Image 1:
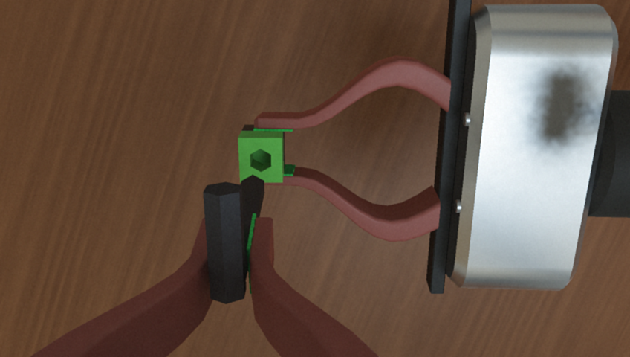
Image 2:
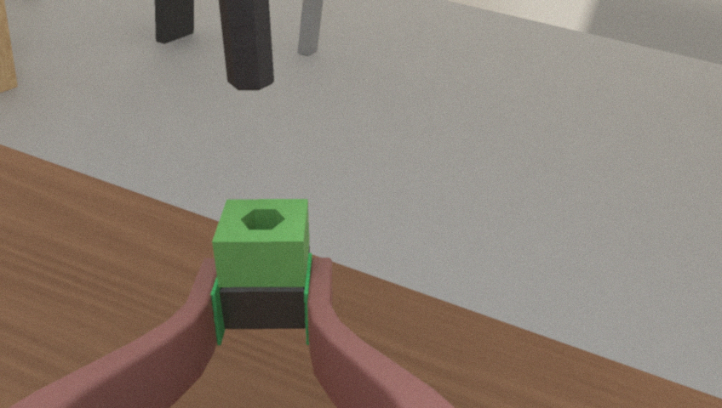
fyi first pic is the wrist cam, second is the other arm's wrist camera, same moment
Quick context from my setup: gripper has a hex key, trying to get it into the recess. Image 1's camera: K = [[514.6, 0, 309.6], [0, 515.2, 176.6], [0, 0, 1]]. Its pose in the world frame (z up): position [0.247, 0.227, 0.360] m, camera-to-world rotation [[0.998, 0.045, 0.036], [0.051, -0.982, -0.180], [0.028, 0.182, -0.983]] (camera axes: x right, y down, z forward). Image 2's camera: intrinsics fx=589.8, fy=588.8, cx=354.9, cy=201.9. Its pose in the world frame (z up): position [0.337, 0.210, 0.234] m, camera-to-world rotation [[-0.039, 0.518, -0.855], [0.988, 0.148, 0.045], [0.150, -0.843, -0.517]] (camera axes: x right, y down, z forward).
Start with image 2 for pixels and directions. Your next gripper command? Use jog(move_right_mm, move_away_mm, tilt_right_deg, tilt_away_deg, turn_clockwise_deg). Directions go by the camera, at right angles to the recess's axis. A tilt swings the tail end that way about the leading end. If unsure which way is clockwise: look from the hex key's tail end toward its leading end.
jog(0.0, 0.0, 0, 0, 0)
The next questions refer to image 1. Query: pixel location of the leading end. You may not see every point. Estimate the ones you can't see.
(253, 186)
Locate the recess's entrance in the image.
(260, 160)
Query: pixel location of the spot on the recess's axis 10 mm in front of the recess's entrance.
(258, 168)
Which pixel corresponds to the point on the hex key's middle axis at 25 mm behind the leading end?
(244, 216)
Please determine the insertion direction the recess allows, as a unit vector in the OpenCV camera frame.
[-0.01, -0.32, 0.95]
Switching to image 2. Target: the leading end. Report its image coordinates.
(251, 84)
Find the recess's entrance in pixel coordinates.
(262, 219)
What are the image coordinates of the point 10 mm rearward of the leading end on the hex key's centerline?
(246, 29)
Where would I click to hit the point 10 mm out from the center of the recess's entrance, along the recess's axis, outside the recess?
(259, 176)
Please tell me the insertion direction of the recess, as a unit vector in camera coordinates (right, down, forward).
[-0.01, 0.86, 0.51]
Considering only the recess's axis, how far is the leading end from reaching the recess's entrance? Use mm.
29.2 mm
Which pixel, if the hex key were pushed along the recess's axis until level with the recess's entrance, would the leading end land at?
(262, 219)
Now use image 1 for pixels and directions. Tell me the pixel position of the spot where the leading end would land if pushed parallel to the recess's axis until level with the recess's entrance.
(260, 160)
